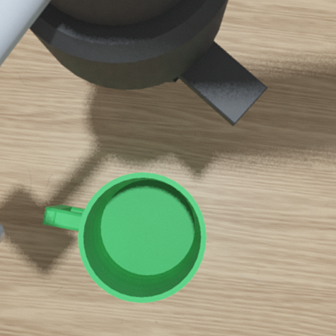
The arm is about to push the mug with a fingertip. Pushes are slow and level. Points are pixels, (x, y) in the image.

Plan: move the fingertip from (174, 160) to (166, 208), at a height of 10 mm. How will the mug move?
It slides, and turns clockwise by about 25° (seen from above).
